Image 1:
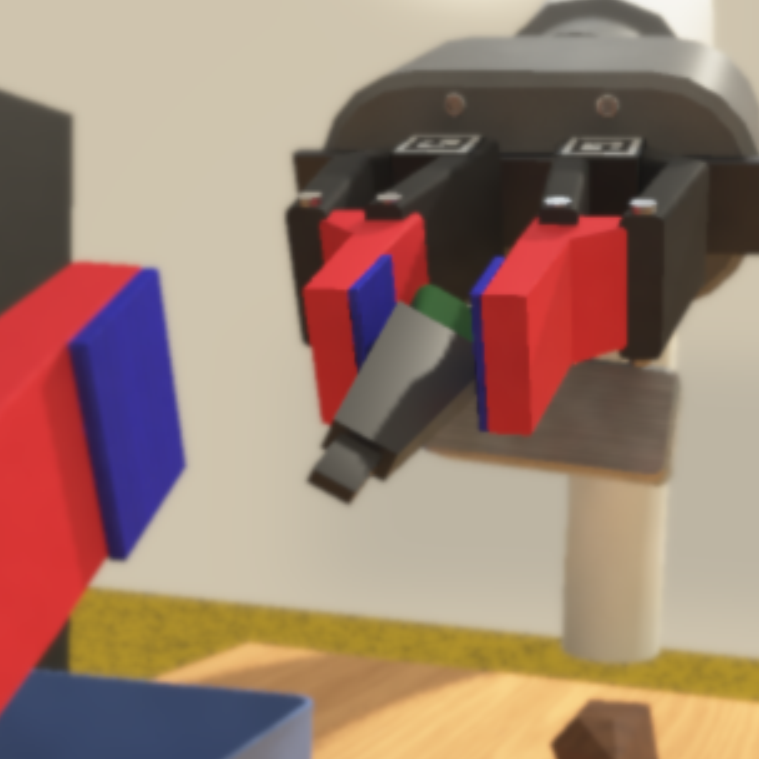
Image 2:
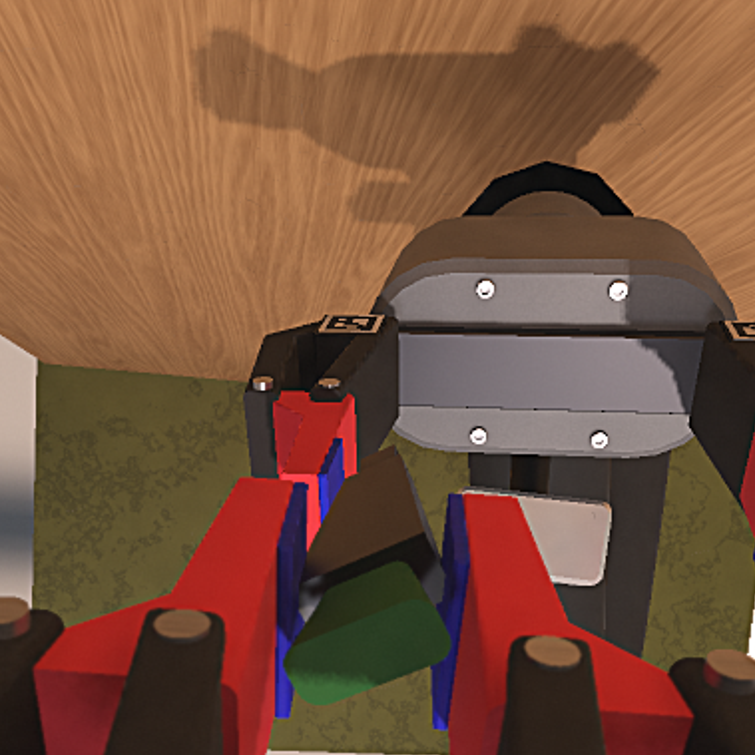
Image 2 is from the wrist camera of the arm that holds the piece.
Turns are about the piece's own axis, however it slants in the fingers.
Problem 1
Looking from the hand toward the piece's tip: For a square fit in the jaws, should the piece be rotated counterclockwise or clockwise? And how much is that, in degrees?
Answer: 29° clockwise

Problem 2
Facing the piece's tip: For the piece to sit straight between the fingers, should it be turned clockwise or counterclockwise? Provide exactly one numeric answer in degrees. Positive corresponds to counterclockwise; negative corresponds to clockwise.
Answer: 29
